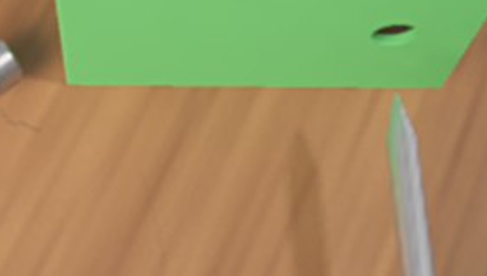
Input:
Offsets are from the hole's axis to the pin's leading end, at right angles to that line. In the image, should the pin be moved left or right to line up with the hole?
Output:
Right
